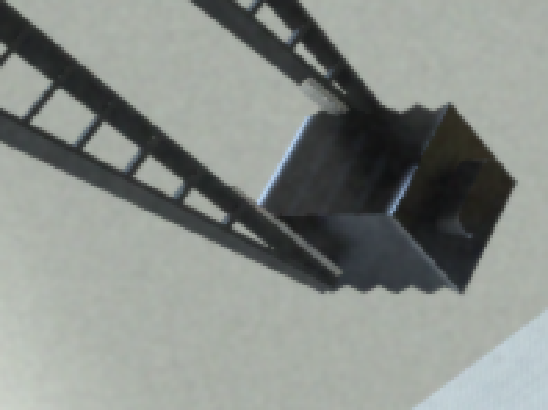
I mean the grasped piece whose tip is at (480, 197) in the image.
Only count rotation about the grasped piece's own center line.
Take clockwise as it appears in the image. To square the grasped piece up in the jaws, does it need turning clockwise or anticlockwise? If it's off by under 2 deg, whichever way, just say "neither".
clockwise
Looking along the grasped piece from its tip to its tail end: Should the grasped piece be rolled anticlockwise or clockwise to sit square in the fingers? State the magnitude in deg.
5 deg clockwise
